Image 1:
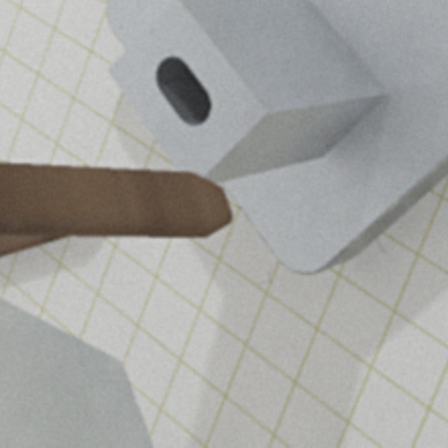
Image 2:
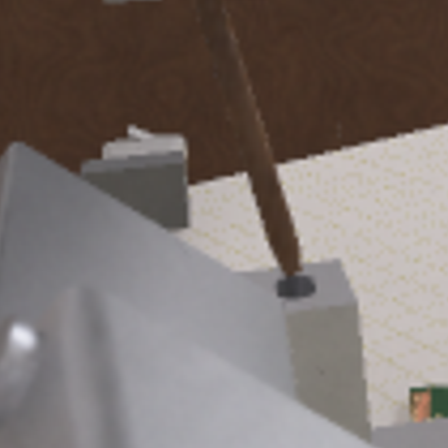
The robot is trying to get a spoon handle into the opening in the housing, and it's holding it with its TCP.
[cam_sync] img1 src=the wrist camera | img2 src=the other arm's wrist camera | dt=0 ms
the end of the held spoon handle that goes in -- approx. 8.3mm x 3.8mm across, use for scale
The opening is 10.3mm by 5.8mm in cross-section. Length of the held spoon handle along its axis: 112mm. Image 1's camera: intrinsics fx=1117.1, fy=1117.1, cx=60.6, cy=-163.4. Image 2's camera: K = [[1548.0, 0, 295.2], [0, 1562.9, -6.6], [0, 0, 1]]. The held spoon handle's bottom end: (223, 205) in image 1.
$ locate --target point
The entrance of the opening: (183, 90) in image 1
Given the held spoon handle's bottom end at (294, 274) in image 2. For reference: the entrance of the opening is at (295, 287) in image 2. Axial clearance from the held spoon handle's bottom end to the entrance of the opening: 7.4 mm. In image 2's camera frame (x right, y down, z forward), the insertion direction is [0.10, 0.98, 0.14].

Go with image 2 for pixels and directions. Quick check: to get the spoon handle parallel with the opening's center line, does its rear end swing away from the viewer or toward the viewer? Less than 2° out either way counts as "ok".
Toward
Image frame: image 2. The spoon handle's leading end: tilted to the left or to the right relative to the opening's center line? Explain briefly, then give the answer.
Leading end at (294, 274)
30 mm back along its center line: (228, 64)
If it were straight, that would be at (271, 57)
The difference has a component of 44.7 px to the left
At about 7.32 px/mm, that's 44.7 / 7.32 = 6.1 mm
Its rear end leans asin(6.1 / 30) = 12° that way, so its leading end points to the right
Final answer: Right
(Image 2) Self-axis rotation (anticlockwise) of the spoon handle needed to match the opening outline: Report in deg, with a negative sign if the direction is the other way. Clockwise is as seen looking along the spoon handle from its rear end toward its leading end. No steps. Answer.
5
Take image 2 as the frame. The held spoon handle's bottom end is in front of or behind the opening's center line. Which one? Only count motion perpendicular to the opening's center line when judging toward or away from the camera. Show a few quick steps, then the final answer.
Image 2: leading end at (294, 274), opening at (295, 287)
Image 1: leading end at (223, 205), opening at (183, 90)
Let g be the gap along the axis, d the offset away from image 2's camera, and s the offset to the right in image 2
s ≈ 0.0 mm
In image 2 it looks 1.7 mm out along the axis: 0.95 g + 0.32 d = 1.7
In image 1 it looks 14.2 mm across the axis (down is positive): -0.86 d - 0.5 s = 14.2
Solving: g = 7.4 mm, d = -16.5 mm
Final answer: In front
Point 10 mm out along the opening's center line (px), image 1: (141, 95)
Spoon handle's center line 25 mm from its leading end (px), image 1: (49, 199)
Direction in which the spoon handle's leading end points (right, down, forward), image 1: [0.85, 0.19, 0.49]
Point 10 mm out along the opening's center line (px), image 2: (288, 221)
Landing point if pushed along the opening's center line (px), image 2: (299, 326)
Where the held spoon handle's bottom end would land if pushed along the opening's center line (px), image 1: (252, 197)
